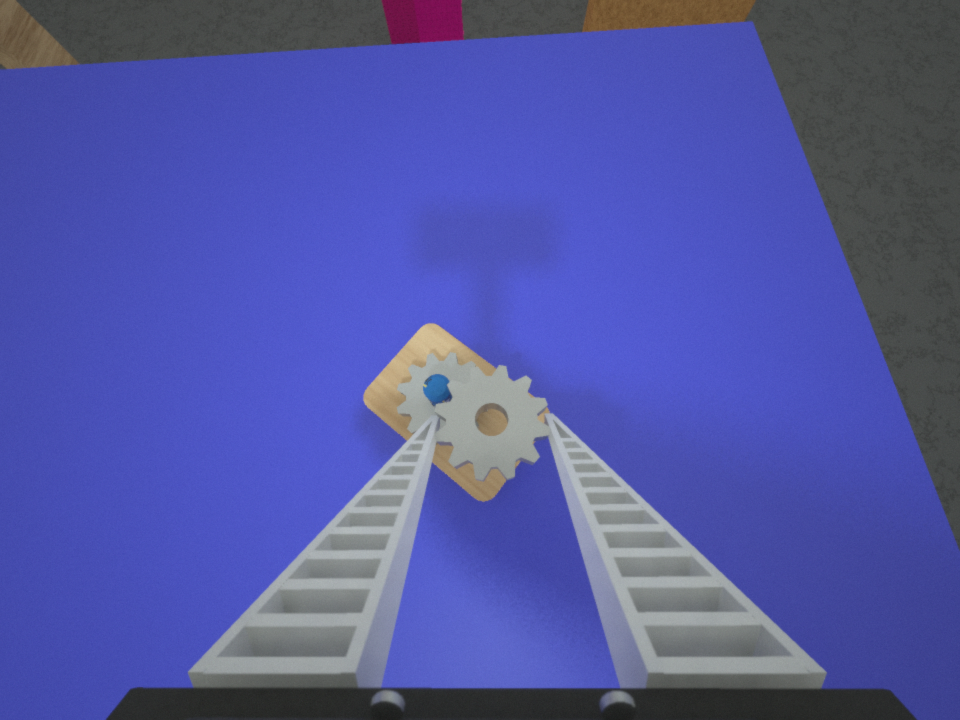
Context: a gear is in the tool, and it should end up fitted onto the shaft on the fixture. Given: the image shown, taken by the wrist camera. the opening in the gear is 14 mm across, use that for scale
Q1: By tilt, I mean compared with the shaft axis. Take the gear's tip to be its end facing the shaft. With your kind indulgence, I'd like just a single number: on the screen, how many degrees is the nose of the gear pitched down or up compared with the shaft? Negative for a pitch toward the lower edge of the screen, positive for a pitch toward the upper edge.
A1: -4°
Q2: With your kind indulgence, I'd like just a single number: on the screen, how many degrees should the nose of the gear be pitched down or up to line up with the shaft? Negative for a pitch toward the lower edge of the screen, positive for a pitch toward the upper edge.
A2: +4°
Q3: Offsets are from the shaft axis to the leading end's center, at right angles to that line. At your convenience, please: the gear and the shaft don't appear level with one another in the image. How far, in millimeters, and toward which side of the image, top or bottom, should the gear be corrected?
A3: Toward the top, 17.9 mm
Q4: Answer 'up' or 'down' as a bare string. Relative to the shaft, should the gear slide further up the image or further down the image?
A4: up
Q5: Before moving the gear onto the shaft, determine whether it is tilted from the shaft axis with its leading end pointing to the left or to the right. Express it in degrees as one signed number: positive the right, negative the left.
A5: 0
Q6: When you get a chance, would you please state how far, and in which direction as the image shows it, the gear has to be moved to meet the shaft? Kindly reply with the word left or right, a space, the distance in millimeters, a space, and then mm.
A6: left 25.7 mm
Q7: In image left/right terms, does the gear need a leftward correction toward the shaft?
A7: Yes
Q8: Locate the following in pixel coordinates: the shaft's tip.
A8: [436, 386]
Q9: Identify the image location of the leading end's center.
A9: [491, 424]
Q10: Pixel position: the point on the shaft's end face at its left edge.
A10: [426, 386]
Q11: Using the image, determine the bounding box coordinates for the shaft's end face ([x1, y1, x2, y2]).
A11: [426, 377, 446, 396]
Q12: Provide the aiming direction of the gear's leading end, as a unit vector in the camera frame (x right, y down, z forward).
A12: [0.04, 0.37, 0.93]
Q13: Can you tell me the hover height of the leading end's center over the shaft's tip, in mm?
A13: 2.0 mm
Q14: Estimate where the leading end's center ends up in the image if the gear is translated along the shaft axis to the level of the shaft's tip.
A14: [491, 425]
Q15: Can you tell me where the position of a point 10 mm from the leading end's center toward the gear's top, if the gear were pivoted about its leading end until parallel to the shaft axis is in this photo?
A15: [491, 421]
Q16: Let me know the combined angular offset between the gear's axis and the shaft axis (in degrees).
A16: 4°
